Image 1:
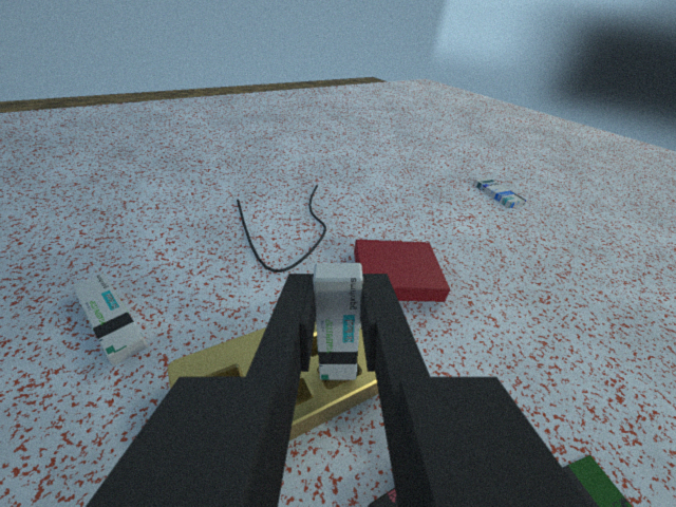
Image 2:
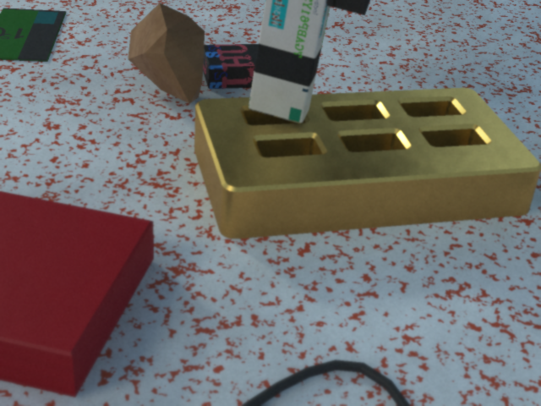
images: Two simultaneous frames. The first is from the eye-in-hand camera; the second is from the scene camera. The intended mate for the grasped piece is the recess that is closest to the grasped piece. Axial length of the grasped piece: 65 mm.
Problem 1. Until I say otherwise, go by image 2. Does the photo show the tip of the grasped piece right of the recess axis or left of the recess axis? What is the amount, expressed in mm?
1 mm right
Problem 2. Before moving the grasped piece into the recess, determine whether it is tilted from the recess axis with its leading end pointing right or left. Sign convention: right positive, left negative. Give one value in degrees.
-5
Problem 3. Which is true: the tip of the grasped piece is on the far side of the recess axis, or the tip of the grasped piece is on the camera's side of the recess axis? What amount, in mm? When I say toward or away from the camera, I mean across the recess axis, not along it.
1 mm to the far side
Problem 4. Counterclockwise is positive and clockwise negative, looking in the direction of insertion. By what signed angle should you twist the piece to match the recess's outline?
+29°
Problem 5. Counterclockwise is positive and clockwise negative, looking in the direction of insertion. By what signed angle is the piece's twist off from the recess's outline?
-29°
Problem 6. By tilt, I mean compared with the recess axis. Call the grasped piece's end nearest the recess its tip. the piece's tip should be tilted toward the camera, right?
yes
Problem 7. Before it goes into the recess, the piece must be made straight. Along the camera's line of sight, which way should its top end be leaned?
Away from the camera
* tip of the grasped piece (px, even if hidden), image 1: (338, 371)
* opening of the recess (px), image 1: (339, 370)
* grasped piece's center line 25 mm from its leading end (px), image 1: (338, 339)
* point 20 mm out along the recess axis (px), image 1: (343, 347)
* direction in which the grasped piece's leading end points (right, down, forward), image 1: [0.00, 0.79, 0.61]
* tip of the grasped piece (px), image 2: (278, 110)
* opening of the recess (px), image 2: (274, 114)
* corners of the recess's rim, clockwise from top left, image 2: (242, 107), (298, 104), (307, 120), (249, 123)
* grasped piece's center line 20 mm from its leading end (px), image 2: (289, 53)
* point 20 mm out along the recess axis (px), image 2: (279, 54)
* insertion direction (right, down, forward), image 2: [-0.07, 0.83, 0.56]
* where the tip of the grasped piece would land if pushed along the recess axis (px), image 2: (278, 113)
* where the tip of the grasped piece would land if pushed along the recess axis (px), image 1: (337, 372)
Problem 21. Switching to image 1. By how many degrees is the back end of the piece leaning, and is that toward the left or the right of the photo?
5°, toward the left.
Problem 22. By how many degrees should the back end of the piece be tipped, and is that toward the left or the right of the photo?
5°, toward the right.
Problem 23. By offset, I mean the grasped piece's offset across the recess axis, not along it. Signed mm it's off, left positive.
1 mm
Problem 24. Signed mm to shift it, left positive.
-1 mm
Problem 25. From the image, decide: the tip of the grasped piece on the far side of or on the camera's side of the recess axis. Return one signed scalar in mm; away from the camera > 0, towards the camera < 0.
-1
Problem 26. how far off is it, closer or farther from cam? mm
closer, 1 mm
